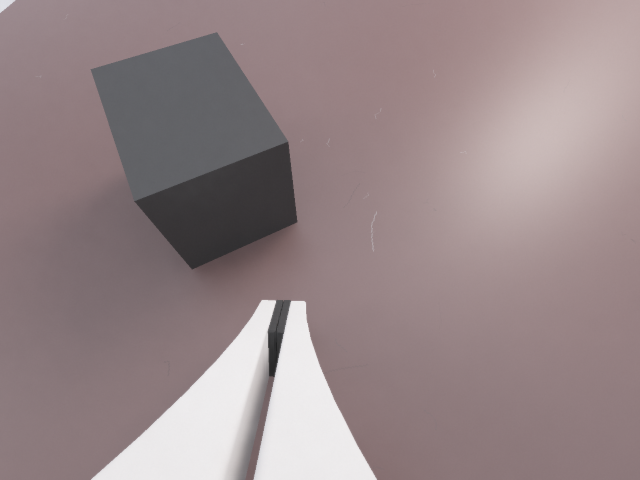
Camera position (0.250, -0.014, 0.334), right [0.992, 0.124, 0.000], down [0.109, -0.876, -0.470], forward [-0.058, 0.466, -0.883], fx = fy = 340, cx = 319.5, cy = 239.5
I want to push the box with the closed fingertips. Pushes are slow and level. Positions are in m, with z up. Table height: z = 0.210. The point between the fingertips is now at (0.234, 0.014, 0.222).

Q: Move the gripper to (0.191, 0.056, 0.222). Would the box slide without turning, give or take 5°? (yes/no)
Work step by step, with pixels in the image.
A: The push goes from (284, 320) to (194, 203).
In the image, it goes mostly up.
The center of mass is at (204, 153). Projected to the push's height, it's at (212, 173).
The push's line passes left of the center of mass.
Pushing up, left of the center of mass, turns it clockwise.
Answer: no
